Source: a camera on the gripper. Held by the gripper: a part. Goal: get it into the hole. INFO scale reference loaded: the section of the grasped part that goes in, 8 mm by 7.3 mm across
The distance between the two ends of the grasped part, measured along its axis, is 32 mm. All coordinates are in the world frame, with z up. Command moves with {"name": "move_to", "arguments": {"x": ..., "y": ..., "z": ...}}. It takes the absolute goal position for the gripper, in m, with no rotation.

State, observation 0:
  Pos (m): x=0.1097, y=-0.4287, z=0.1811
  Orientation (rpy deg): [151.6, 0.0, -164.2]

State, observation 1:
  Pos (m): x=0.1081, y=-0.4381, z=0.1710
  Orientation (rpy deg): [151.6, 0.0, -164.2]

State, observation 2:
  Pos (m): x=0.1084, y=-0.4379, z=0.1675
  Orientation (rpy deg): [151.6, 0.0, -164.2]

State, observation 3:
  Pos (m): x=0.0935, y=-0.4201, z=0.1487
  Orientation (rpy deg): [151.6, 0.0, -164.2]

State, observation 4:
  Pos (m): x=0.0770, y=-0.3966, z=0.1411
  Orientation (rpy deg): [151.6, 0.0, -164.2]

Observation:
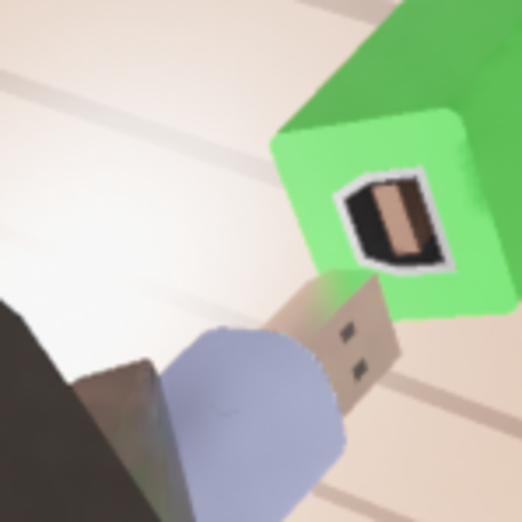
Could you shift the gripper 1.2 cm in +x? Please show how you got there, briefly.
Now at x=0.0770, y=-0.3966, z=0.1411
Move by x=0.0120, y=0.0000, z=0.0000
x: 0.0770 + 0.0120 = 0.0890
y: -0.3966 + 0.0000 = -0.3966
z: 0.1411 + 0.0000 = 0.1411
Answer: {"name": "move_to", "arguments": {"x": 0.0890, "y": -0.3966, "z": 0.1411}}

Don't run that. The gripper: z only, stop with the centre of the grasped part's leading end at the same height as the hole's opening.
{"name": "move_to", "arguments": {"x": 0.0770, "y": -0.3966, "z": 0.1337}}

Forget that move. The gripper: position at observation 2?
x=0.1084, y=-0.4379, z=0.1675
